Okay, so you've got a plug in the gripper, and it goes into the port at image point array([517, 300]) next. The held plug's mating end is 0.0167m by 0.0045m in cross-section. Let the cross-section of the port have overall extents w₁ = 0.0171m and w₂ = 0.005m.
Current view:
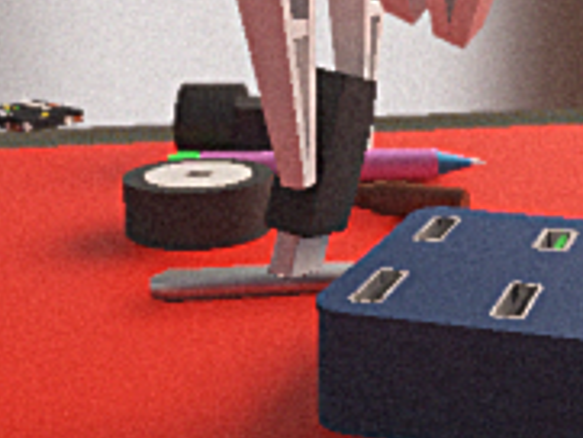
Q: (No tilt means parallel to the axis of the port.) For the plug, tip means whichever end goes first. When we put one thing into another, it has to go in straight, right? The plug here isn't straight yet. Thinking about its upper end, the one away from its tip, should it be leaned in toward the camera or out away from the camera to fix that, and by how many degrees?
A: In toward the camera, 9 degrees.
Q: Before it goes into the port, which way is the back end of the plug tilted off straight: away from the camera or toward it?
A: The back end is tilted 9° away from the camera.
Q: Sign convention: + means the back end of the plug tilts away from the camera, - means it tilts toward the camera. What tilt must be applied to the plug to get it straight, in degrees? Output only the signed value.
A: -9
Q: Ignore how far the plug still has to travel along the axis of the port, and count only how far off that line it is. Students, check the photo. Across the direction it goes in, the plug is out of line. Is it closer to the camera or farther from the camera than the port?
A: Farther
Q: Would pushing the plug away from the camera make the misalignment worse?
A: Yes
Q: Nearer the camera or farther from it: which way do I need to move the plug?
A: Nearer the camera.
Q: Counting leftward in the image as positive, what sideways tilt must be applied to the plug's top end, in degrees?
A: 14°
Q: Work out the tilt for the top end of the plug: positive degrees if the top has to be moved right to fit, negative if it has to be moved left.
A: -14°
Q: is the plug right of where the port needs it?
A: no
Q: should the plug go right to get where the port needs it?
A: yes
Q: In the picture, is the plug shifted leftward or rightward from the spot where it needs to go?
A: It's shifted leftward.
